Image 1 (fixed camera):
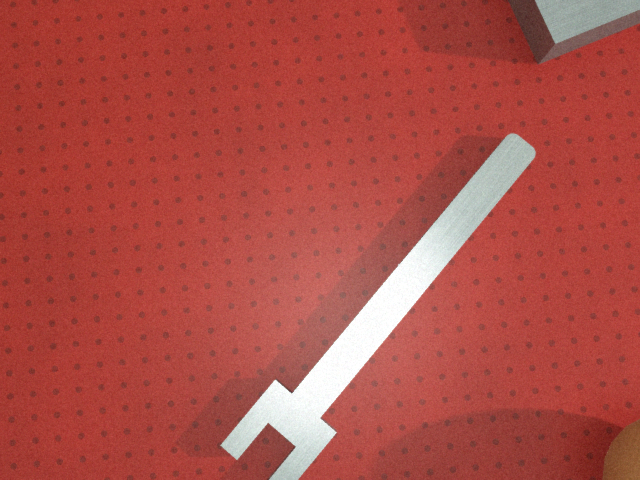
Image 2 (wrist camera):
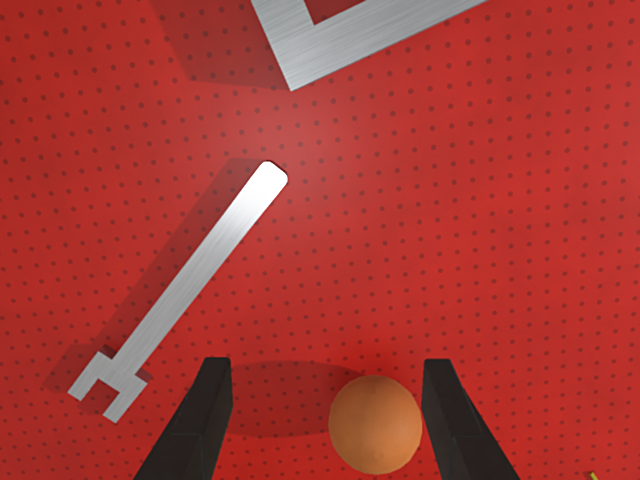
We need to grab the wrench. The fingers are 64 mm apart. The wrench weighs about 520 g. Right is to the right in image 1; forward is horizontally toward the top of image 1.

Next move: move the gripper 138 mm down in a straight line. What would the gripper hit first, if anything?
Nothing
